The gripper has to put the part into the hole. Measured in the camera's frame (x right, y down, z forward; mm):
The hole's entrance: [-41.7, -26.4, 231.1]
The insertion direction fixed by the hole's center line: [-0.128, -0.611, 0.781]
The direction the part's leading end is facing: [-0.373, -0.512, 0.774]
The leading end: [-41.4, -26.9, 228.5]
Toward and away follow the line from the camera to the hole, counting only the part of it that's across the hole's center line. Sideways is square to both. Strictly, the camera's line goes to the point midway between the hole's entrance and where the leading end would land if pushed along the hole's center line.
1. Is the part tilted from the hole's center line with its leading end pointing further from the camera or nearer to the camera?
Further
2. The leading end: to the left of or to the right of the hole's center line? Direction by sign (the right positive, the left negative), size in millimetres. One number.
0
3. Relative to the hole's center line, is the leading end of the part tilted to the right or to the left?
Left
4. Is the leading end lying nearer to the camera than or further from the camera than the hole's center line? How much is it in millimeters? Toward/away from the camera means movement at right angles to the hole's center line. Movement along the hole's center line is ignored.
2 mm nearer
